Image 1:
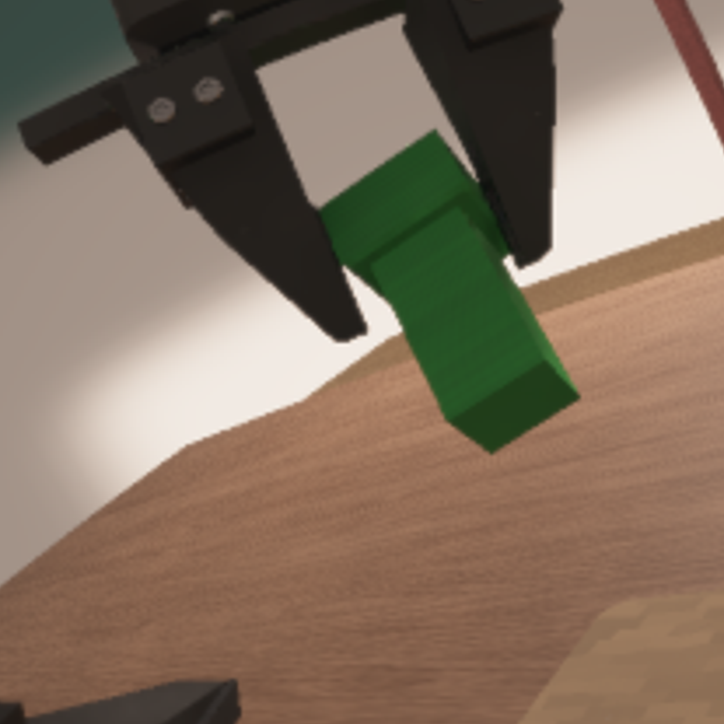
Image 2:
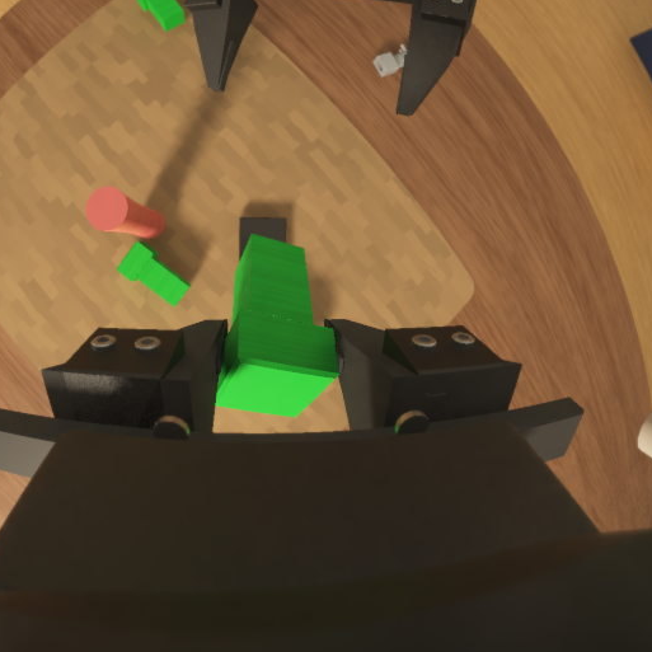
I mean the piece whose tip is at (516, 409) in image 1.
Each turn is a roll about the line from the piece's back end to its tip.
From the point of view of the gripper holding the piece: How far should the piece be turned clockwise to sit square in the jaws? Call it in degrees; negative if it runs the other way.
-19.1

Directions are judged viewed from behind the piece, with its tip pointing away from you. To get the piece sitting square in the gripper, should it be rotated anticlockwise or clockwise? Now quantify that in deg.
19.1° anticlockwise
